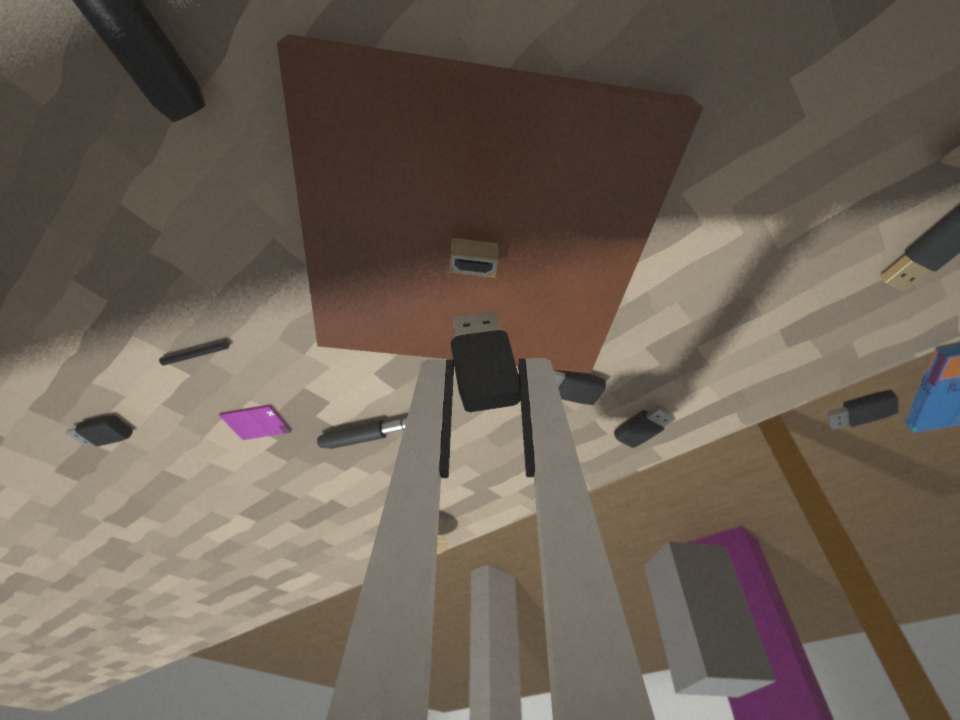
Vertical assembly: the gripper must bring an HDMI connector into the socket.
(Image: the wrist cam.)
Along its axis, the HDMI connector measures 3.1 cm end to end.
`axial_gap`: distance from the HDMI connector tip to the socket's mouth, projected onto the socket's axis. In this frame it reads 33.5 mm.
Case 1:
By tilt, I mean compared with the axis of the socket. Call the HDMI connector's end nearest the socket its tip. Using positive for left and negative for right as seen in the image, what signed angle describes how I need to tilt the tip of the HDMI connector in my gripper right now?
-10°
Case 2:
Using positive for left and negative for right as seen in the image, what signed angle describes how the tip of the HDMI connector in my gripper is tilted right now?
10°
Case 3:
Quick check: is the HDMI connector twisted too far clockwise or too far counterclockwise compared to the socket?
counterclockwise
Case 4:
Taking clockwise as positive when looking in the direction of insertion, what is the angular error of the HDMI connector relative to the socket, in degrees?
-9°
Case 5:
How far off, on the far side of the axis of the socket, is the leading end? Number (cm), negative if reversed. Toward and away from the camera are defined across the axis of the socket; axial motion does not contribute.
-0.26
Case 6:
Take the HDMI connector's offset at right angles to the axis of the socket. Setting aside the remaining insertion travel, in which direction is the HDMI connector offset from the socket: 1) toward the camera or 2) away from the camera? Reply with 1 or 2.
1
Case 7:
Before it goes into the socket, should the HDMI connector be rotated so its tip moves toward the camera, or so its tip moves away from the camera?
It should be rotated so its tip moves away from the camera.
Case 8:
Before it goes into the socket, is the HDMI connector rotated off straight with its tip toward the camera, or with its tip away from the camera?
It's rotated with its tip toward the camera.
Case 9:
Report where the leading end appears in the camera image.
(474, 318)
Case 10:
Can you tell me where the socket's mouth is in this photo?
(473, 266)
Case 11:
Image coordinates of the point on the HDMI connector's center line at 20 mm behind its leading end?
(485, 369)
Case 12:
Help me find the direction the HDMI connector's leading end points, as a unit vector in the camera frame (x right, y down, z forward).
[-0.17, -0.81, 0.57]
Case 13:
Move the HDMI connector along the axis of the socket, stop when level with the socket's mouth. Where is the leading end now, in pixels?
(475, 260)
